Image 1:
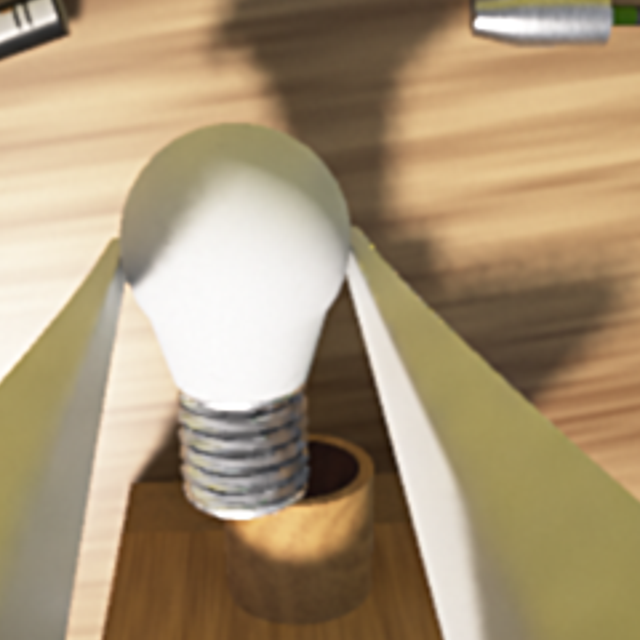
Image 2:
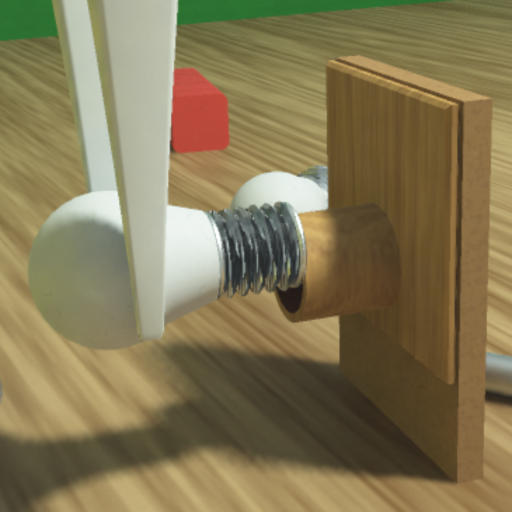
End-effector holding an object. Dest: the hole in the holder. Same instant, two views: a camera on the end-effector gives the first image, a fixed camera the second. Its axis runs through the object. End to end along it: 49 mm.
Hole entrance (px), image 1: (297, 468)
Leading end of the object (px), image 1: (246, 488)
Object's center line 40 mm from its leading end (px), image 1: (233, 201)
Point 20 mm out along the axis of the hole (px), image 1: (293, 337)
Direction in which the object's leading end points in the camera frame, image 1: [0.04, 0.97, 0.24]
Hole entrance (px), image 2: (286, 269)
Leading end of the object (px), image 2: (292, 244)
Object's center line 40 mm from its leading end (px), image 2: (82, 273)
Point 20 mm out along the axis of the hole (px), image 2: (188, 283)
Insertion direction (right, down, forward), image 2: [0.94, -0.12, 0.31]
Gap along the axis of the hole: 1 mm
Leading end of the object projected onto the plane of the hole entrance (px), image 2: (298, 243)
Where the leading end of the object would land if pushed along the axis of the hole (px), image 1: (246, 496)
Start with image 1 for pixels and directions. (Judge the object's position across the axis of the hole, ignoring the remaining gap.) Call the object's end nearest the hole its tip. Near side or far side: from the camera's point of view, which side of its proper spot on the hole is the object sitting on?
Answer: Near side
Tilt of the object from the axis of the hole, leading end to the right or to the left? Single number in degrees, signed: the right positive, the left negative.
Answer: 0
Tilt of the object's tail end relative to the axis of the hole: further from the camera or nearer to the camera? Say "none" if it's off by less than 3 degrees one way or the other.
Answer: none
